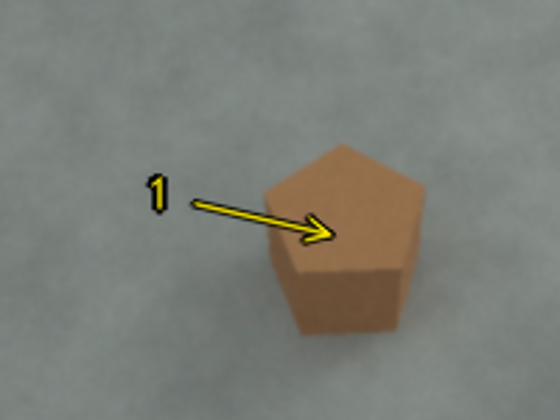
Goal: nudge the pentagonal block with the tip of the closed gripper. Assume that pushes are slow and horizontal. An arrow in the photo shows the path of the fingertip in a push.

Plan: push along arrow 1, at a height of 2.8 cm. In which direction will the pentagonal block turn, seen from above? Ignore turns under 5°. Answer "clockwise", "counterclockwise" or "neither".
neither
